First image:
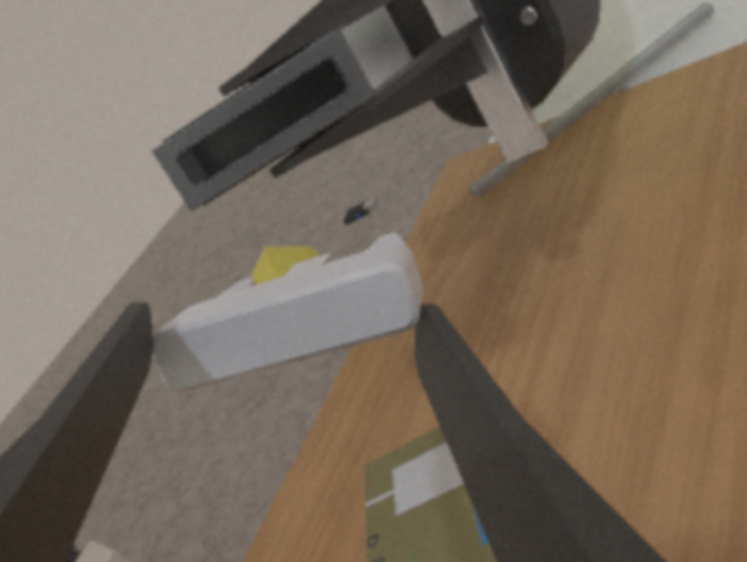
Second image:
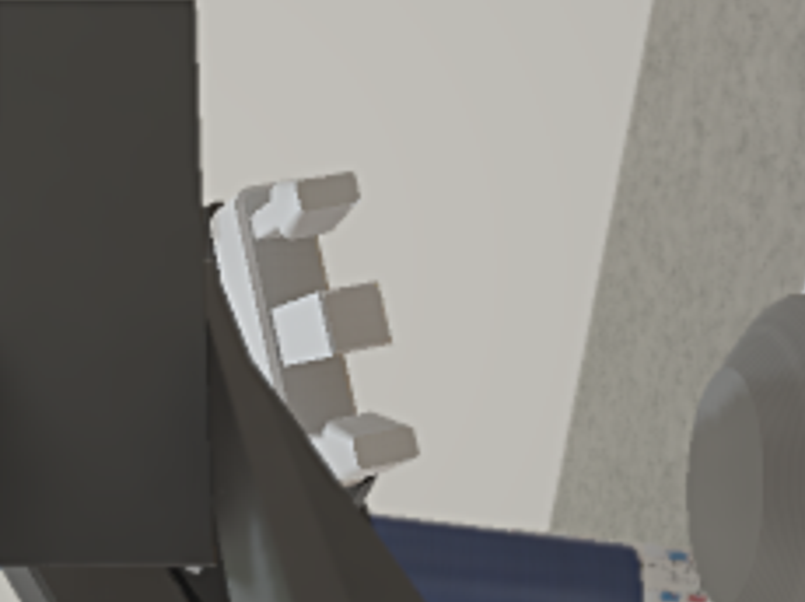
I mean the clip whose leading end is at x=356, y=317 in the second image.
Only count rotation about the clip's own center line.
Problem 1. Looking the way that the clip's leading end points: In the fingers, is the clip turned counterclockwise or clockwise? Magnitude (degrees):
counterclockwise, 21°
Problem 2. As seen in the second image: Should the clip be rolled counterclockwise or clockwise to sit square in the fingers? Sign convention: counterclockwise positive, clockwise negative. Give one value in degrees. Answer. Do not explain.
+21
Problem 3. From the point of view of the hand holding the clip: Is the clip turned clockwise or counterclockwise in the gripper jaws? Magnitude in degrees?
counterclockwise, 21°
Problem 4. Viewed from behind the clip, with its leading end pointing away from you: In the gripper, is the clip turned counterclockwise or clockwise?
counterclockwise
